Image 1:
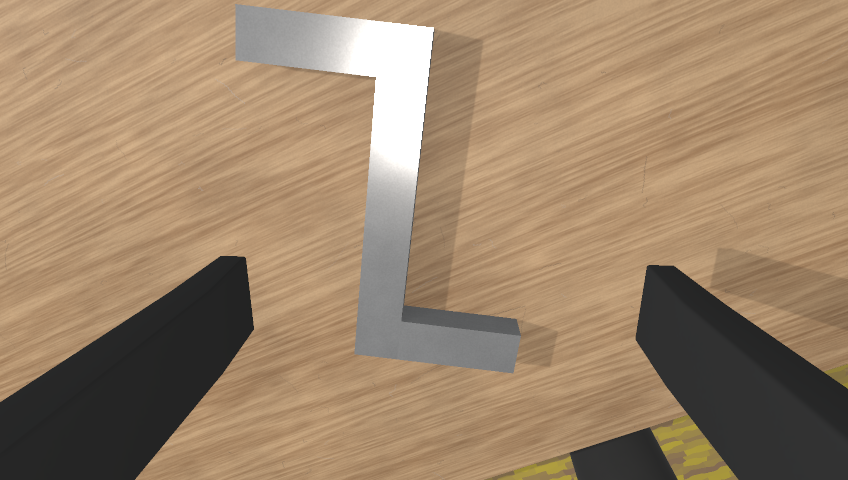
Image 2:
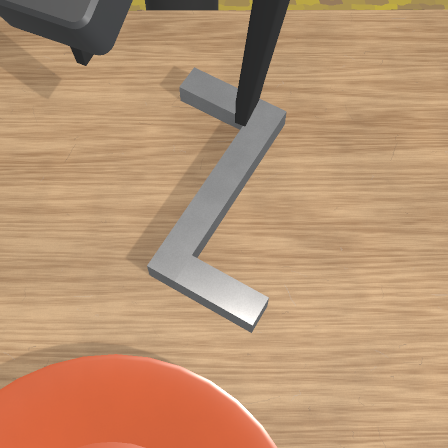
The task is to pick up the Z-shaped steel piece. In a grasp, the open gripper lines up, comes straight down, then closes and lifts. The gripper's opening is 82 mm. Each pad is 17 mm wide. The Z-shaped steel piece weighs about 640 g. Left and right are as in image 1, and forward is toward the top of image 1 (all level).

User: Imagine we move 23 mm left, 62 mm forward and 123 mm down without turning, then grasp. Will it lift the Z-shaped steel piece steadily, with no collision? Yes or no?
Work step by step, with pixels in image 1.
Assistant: Open fingertips: (283, 14) and (492, 15)
Their height above the table: 5 mm
Way in: a finger hits the Z-shaped steel piece at (276, 37).
Answer: No
